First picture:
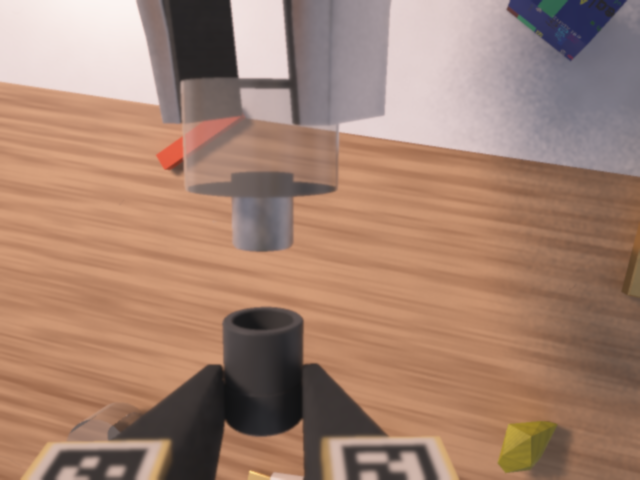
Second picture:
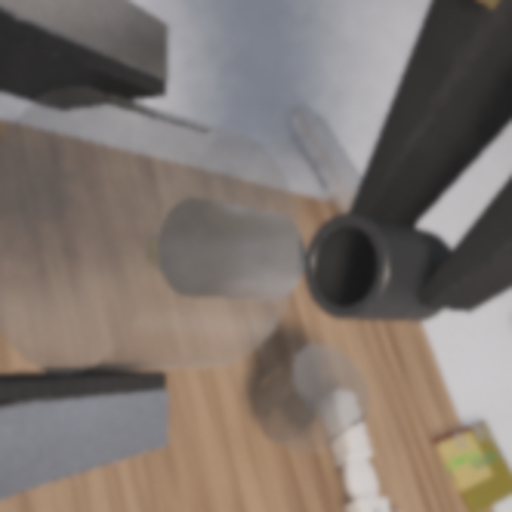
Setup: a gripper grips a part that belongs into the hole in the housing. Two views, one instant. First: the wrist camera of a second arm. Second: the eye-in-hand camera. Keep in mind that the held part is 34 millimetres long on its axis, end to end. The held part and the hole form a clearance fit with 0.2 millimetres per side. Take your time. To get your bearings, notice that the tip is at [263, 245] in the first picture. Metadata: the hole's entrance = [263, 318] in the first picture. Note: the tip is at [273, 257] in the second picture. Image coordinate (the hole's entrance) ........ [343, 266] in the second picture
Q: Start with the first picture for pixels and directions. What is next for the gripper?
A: It's lined up and straight, so push it straight in.
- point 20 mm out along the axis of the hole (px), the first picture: [262, 231]
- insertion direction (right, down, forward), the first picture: [-0.01, 0.98, 0.20]
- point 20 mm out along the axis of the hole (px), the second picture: [259, 255]
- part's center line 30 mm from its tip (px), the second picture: [93, 234]
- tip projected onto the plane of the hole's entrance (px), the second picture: [342, 266]
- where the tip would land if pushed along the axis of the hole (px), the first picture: [263, 318]
